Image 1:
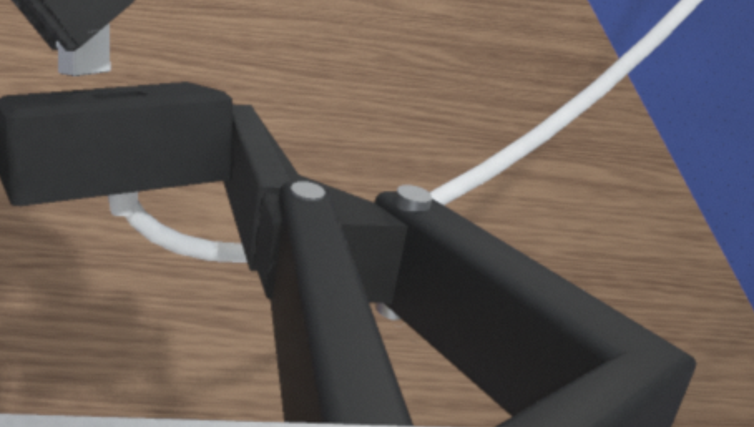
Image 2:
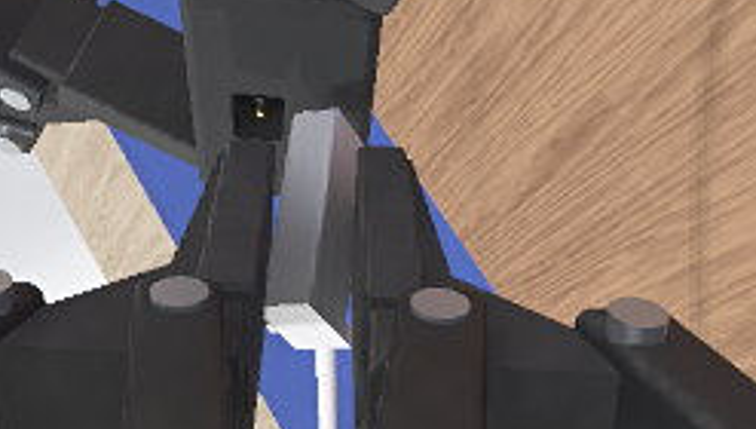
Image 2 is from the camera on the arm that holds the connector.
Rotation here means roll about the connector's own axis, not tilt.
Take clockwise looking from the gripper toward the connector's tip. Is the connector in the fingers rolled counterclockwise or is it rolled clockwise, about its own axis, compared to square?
counterclockwise
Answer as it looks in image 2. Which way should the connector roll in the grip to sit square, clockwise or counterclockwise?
clockwise
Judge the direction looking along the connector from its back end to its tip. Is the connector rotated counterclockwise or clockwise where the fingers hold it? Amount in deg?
25° counterclockwise
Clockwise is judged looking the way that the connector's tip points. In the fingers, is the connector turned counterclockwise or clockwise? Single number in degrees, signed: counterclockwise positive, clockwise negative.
25
